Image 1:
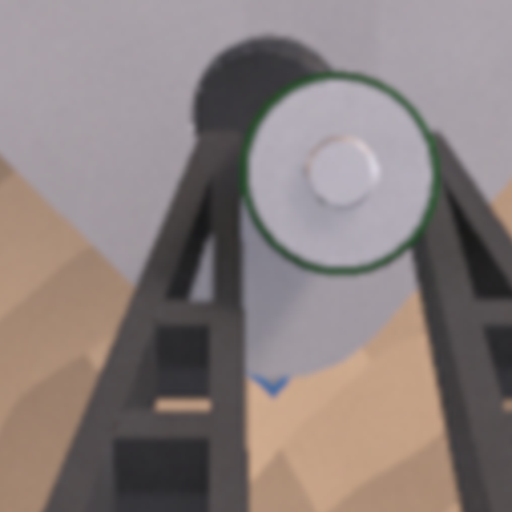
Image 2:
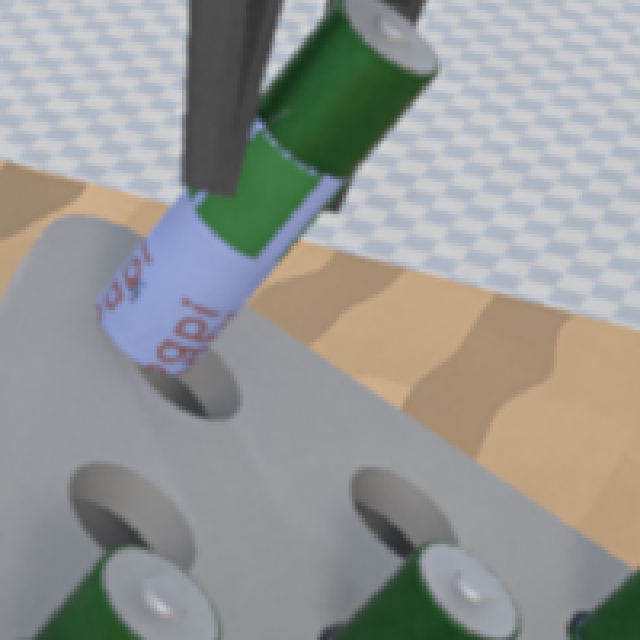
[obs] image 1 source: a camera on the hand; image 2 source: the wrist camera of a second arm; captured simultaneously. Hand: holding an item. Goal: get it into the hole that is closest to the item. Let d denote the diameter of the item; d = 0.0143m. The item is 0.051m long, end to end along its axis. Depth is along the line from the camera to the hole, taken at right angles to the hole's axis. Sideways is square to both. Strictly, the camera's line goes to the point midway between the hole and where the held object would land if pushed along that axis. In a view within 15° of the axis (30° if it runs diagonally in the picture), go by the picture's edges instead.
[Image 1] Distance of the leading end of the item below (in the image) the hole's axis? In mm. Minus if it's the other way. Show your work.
Tip at (307, 165), hole at (268, 113)
Gap along the axis ≈ 0.3 mm
Pushed straight in, it lands at (307, 165)
Its miss has a component of 51.9 px down in the image
Scale that way ≈ 9.54 px/mm
Offset = 51.9 / 9.54 = 5.4 mm
Answer: 5.4
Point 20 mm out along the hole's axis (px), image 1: (276, 107)
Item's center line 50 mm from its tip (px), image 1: (340, 172)
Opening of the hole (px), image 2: (184, 369)
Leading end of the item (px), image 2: (143, 333)
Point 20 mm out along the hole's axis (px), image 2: (277, 257)
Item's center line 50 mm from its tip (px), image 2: (390, 32)
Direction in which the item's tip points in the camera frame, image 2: [-0.52, 0.67, 0.53]
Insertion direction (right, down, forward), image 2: [-0.51, 0.67, 0.54]
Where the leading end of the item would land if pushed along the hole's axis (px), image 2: (142, 335)

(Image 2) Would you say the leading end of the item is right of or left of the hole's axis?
Left

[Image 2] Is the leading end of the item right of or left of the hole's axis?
Left
